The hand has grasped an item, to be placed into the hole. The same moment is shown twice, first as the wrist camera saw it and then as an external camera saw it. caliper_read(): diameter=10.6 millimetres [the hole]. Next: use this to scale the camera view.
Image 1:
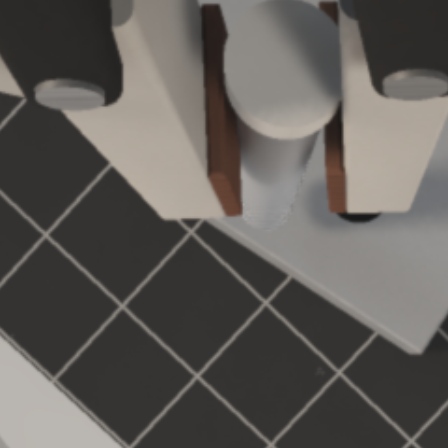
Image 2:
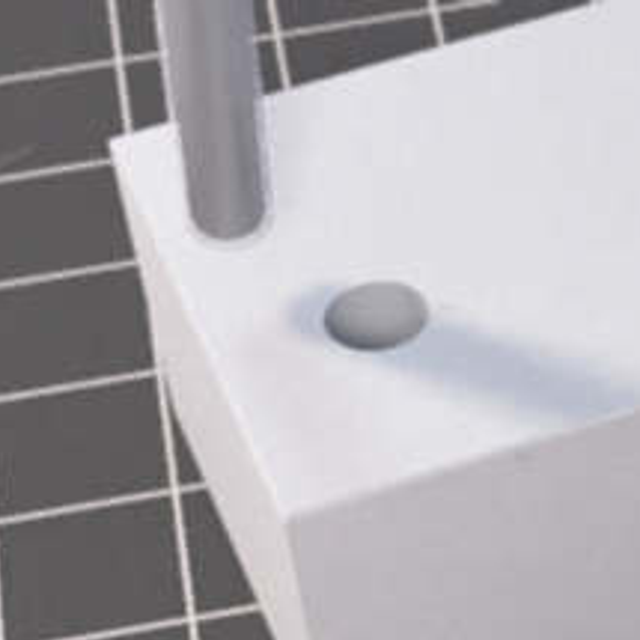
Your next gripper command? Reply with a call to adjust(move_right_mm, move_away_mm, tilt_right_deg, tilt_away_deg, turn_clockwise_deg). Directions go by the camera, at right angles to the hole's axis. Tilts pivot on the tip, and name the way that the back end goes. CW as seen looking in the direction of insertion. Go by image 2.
adjust(12.4, -8.8, -4, 4, 0)
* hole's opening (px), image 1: (358, 191)
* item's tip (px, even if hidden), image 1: (265, 203)
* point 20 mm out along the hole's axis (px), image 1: (359, 171)
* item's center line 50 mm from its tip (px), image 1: (274, 142)
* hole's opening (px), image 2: (376, 315)
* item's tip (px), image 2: (229, 223)
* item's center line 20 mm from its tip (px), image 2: (210, 62)
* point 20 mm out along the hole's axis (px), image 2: (348, 153)
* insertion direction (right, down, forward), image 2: [0.04, 0.67, 0.74]
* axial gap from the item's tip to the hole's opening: 7 mm
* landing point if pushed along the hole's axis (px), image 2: (241, 281)
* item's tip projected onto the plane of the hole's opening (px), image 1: (268, 209)
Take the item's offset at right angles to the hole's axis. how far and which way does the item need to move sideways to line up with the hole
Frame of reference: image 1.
15 mm right
